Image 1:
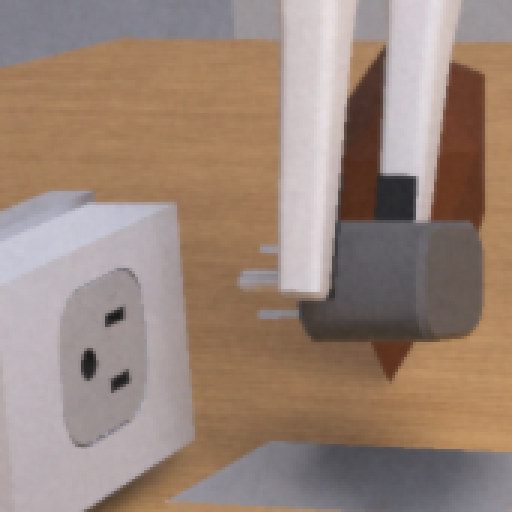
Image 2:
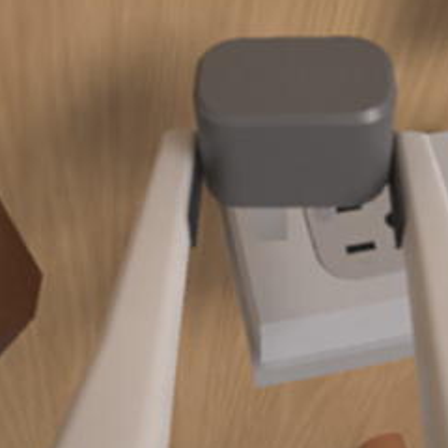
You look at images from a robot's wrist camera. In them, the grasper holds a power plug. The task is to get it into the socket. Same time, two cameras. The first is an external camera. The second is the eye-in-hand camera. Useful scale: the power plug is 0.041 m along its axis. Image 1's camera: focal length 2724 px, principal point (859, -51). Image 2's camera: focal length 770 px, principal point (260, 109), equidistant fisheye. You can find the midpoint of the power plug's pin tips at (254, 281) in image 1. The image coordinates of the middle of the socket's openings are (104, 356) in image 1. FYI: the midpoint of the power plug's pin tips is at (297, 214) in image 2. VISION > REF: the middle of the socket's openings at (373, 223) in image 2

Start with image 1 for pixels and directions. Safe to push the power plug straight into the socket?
No. Swing the power plug's tail end 2.4 deg nearer to the camera, pivoting on its tip. Twist it 12.6 deg anticlockwise, as seen from its tail end. Shift the power plug 15 mm toward the bottom of the picture and 19 mm nearer to the camera. Then push it straight in.
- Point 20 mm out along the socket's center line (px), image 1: (201, 357)
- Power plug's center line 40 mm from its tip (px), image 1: (450, 280)
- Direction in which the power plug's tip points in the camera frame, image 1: [-0.98, 0.03, 0.19]
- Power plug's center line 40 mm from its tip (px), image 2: (294, 77)
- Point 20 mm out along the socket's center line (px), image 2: (382, 171)
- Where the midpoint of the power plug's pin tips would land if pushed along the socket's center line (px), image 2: (294, 269)
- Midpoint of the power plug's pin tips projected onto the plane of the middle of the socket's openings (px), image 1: (155, 281)
